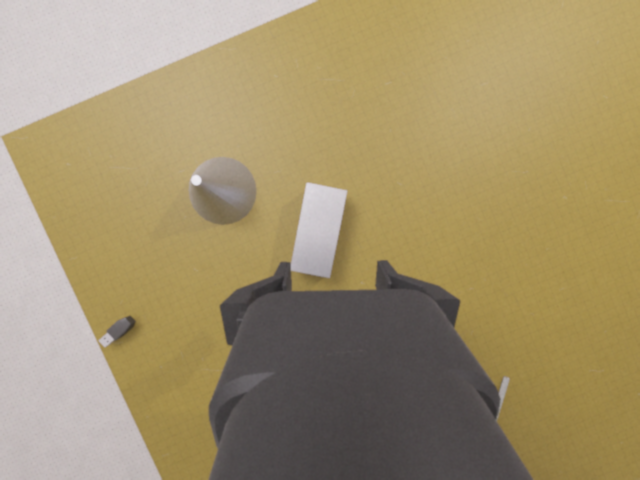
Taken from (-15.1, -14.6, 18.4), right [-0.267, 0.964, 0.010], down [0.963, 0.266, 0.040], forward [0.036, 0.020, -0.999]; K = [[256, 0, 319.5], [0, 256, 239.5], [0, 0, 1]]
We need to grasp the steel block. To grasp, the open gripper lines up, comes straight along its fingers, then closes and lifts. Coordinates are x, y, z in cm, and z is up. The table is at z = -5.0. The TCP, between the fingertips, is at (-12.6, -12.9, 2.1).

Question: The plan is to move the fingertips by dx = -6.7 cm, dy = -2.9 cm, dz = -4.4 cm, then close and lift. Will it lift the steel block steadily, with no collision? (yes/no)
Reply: no

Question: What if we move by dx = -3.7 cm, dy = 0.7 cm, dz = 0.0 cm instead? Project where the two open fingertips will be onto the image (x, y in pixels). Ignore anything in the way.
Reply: (317, 221) and (402, 219)

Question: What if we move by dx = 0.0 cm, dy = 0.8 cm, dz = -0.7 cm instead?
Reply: (304, 276) and (385, 274)

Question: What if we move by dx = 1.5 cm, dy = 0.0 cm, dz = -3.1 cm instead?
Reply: (290, 287) and (361, 285)
